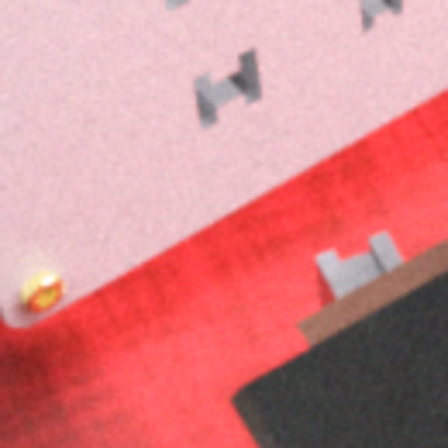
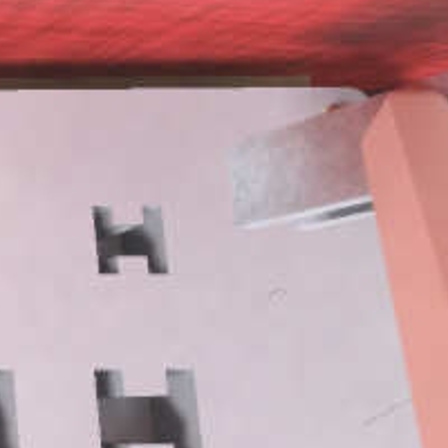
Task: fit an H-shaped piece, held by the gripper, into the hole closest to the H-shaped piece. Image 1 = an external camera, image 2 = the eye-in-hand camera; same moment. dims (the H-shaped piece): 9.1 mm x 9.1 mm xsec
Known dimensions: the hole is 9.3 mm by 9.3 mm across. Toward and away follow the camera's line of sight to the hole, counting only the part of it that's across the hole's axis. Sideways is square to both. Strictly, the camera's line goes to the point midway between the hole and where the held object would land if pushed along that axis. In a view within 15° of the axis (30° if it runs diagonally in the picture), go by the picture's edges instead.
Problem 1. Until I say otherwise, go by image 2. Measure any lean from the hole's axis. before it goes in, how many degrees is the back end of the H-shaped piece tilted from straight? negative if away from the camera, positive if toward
-13°
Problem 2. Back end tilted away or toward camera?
away
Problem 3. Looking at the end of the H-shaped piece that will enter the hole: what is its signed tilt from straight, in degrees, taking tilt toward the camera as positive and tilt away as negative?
13°
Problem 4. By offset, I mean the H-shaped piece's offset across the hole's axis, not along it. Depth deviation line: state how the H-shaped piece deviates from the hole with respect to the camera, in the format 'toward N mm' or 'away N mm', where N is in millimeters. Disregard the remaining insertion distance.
away 4.8 mm
